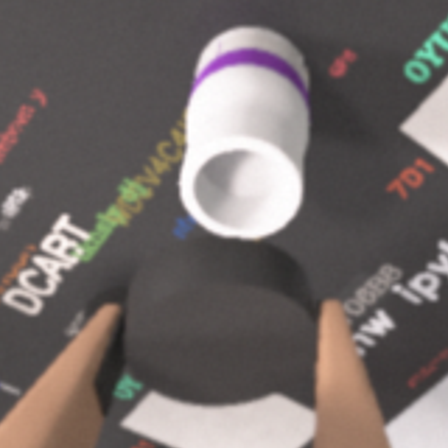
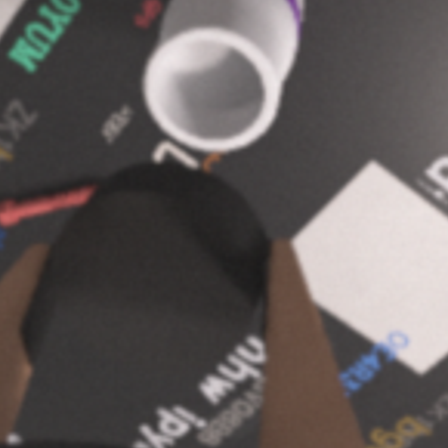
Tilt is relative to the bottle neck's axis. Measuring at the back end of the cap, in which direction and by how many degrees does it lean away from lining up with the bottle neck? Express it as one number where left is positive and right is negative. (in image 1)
-6°

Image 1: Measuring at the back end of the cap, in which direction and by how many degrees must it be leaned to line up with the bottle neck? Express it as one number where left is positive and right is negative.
+6°

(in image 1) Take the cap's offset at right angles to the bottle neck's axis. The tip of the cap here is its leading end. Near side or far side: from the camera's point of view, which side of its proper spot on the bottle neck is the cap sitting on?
Near side

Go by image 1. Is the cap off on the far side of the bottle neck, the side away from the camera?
No

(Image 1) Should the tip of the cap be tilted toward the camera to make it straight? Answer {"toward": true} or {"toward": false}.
{"toward": false}

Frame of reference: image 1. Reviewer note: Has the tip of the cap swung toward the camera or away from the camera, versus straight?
The tip has swung 5° toward the camera.

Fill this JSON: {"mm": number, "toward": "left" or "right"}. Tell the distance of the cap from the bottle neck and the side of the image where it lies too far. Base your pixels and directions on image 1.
{"mm": 2, "toward": "left"}

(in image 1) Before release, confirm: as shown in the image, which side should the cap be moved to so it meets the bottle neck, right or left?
Right

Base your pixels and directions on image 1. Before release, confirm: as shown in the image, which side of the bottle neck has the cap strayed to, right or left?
Left
